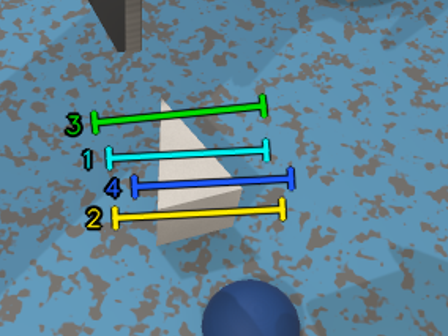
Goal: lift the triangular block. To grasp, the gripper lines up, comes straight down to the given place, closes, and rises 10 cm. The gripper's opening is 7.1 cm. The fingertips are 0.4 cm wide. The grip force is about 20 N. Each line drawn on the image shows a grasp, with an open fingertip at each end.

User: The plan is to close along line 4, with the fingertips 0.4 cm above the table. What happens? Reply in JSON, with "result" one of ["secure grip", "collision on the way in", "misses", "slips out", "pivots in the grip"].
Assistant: {"result": "secure grip"}
